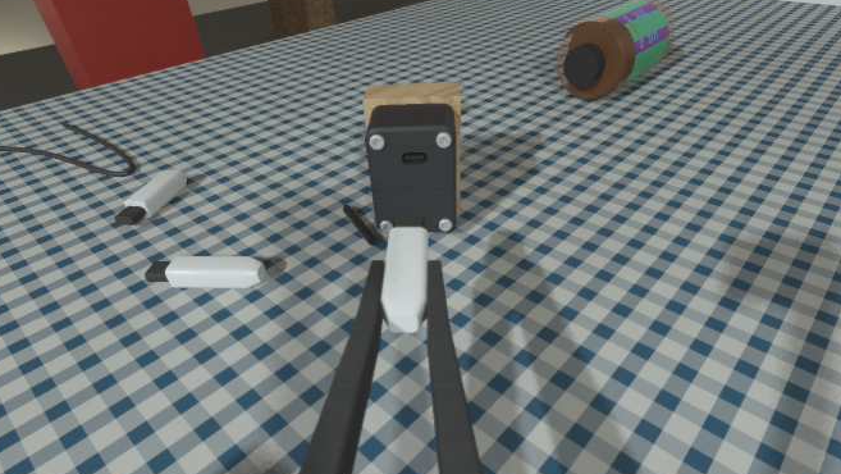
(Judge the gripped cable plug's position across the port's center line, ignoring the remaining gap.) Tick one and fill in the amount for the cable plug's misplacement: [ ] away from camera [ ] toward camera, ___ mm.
Away from camera, 1.4 mm
